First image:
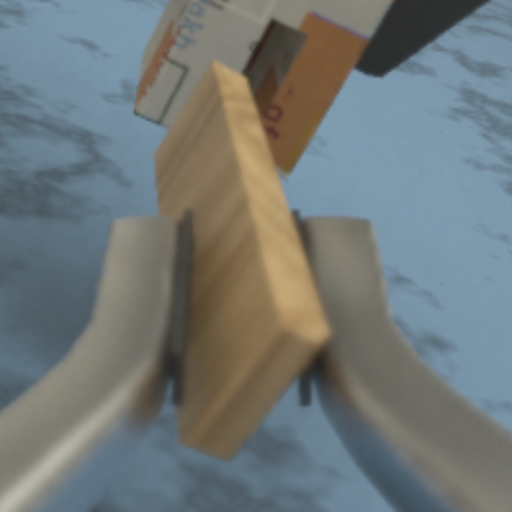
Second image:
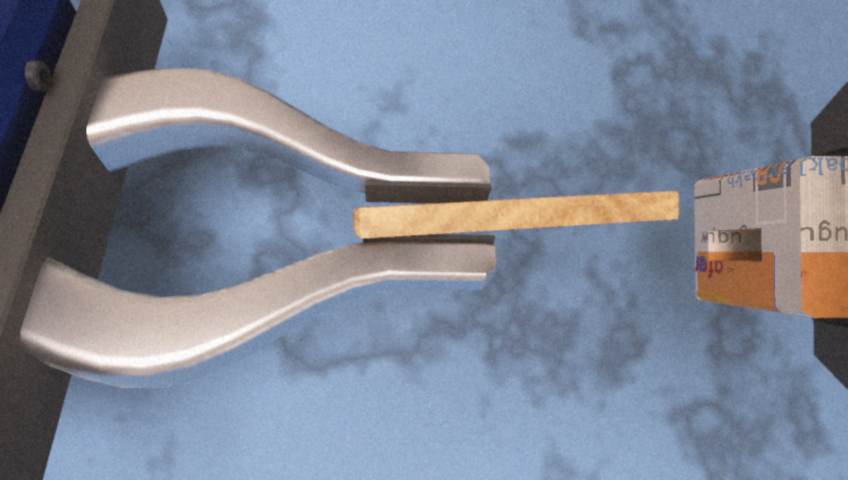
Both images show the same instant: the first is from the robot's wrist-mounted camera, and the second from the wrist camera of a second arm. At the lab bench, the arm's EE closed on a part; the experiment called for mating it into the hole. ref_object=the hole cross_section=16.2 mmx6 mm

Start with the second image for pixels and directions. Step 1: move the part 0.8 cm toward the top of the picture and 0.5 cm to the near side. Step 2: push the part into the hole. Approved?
Not yet. That move goes the wrong way. Swing the part's tail end 3 degrees toward the top of the picture and 4 degrees to the far side, pivoting on its tip. Roll it 5 degrees counterclockwise, as seen from its tail end. Move the part 0.8 cm toward the bottom of the picture and 0.5 cm to the near side. Then slide it straight in.
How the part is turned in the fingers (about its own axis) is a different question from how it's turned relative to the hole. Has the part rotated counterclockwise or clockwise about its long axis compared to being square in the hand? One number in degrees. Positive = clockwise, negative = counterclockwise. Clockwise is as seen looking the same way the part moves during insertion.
32
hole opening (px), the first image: [263, 74]
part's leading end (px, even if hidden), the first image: [198, 114]
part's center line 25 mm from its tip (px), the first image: [216, 205]
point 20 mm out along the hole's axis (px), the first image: [271, 137]
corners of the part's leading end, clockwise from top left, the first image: [214, 65], [237, 77], [183, 161], [160, 150]
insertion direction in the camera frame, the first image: [-0.03, -0.35, 0.94]
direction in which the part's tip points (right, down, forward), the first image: [-0.11, -0.32, 0.94]
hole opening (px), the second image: [733, 245]
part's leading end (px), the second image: [658, 204]
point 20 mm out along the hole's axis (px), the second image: [629, 245]
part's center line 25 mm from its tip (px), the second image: [533, 211]
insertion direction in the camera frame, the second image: [1.00, 0.00, 0.09]
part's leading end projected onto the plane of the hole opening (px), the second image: [718, 204]
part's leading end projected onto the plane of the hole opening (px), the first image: [199, 77]
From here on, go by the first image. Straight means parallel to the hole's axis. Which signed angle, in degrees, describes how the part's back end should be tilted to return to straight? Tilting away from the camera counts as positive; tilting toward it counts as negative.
+2°
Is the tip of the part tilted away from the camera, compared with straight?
Yes
